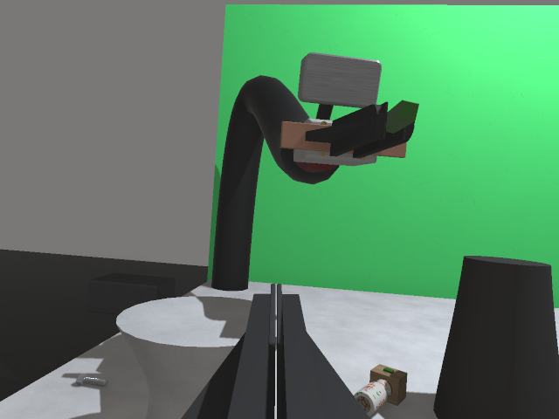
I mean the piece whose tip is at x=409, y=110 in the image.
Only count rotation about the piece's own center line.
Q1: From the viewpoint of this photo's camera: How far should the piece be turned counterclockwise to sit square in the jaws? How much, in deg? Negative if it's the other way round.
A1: +9
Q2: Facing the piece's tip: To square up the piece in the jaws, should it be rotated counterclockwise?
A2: Yes
